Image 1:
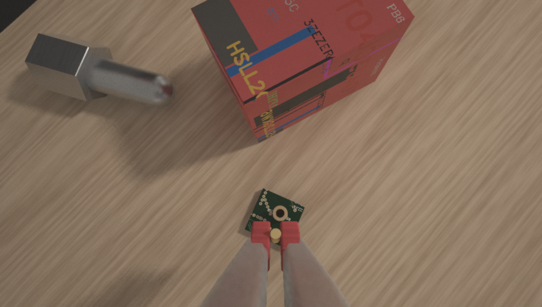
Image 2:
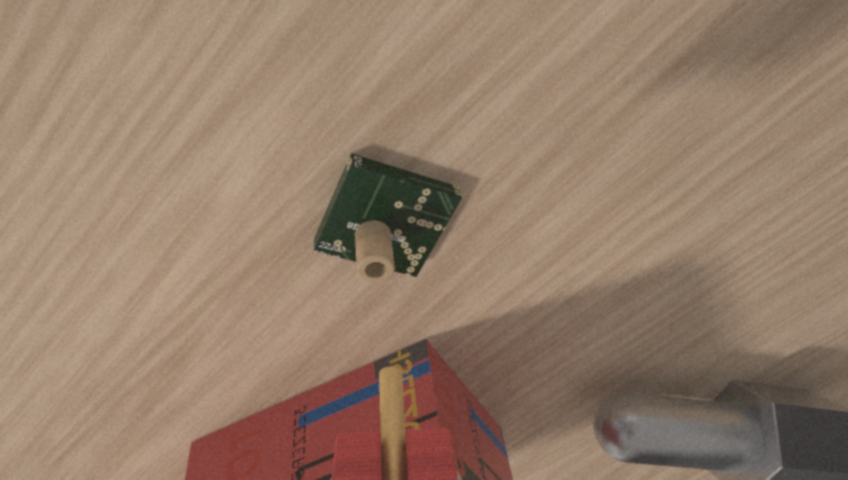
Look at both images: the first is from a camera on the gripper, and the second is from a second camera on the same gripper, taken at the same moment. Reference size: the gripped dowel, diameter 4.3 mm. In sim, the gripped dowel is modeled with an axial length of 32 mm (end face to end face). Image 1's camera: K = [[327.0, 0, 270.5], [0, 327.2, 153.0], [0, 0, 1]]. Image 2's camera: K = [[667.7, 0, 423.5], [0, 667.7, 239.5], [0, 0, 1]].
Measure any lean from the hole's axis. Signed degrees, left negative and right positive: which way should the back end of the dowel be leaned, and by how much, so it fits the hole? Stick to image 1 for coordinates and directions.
-2°

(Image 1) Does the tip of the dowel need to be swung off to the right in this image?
Yes.

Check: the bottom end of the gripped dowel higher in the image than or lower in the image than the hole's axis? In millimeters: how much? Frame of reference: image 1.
lower, 12.7 mm

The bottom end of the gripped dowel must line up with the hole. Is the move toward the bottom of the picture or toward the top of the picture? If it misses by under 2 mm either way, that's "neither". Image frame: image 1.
up

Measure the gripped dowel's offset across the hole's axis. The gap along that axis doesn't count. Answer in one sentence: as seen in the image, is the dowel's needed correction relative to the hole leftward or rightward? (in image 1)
Its needed correction is rightward.

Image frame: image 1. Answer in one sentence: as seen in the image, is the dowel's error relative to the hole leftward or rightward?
Its error is leftward.

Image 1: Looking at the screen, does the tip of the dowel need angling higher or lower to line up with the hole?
Higher

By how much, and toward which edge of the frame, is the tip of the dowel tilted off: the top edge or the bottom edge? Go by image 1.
6° toward the bottom edge
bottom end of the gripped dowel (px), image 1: (275, 238)
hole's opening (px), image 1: (279, 213)
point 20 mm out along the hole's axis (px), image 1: (278, 212)
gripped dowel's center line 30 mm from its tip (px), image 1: (275, 234)
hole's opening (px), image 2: (375, 270)
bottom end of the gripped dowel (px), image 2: (390, 372)
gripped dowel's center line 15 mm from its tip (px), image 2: (393, 446)
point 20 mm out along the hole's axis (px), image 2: (380, 330)
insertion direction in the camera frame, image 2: [-0.11, -0.64, 0.76]
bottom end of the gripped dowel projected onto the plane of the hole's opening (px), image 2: (377, 230)
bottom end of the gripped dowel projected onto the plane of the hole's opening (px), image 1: (278, 234)

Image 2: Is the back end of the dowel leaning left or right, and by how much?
Left, 3°

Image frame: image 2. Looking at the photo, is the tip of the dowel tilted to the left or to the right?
To the right.

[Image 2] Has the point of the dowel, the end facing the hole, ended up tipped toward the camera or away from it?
Toward the camera

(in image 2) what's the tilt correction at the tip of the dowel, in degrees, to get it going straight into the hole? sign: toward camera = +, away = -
-6°
